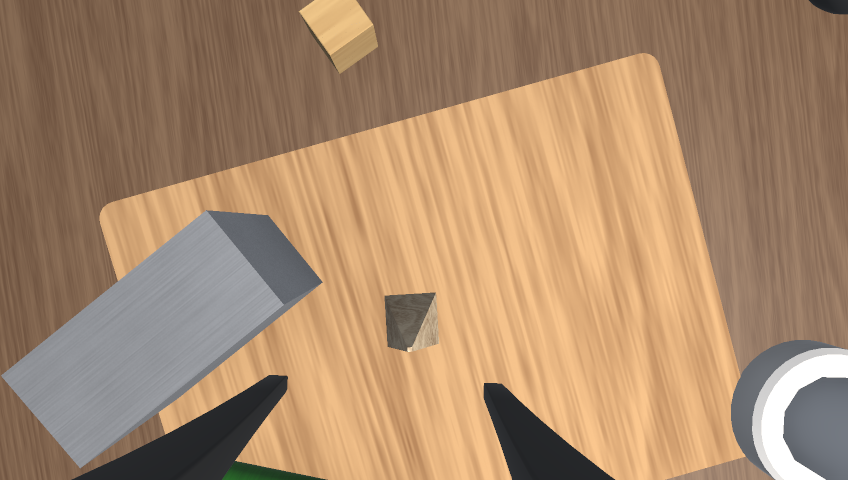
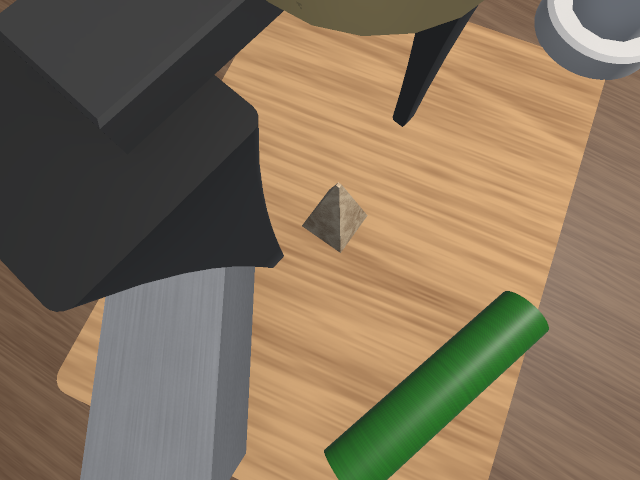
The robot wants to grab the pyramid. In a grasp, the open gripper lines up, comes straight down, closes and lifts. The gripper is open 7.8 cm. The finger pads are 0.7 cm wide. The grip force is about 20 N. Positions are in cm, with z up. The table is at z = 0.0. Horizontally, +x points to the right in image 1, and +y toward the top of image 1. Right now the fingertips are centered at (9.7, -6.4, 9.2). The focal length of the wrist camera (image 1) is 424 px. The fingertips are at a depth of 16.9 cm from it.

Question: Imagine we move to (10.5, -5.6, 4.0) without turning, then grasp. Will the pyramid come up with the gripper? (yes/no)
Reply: yes

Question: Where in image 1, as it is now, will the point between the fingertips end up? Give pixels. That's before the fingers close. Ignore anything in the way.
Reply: (409, 333)

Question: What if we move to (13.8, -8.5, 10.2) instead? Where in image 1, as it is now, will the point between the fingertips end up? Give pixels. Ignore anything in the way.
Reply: (493, 452)

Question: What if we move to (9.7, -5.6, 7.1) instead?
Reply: (389, 352)
